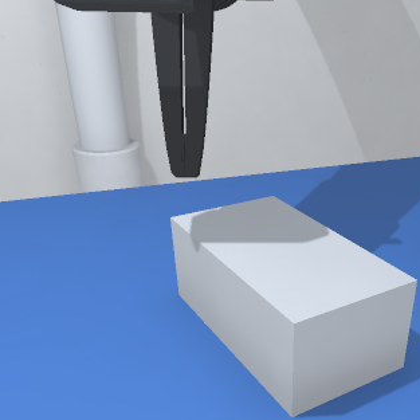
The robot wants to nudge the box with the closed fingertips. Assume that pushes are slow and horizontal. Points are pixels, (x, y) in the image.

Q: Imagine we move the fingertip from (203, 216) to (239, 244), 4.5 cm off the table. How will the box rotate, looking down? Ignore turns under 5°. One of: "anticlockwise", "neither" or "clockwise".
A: neither
